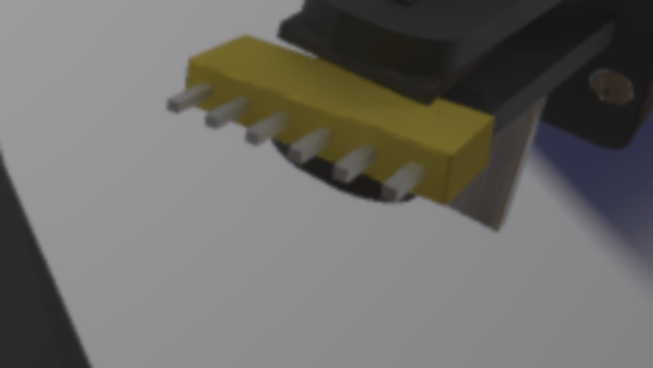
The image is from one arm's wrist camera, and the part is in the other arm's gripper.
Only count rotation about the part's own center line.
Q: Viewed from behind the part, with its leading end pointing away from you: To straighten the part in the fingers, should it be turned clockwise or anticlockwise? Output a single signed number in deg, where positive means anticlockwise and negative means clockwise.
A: 7.6
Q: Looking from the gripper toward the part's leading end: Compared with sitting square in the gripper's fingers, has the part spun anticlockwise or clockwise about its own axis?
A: clockwise
